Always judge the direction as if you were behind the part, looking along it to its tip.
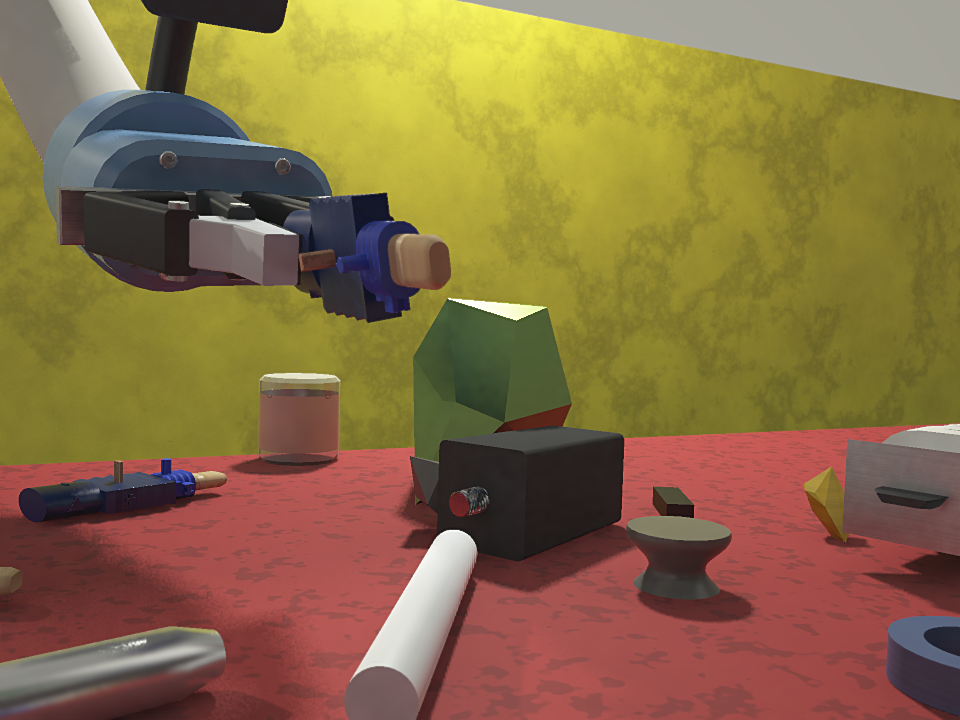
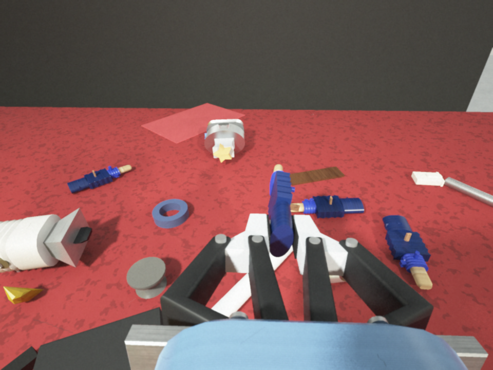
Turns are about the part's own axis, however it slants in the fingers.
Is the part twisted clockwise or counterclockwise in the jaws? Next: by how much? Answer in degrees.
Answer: 8° clockwise

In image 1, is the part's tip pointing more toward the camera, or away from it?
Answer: toward
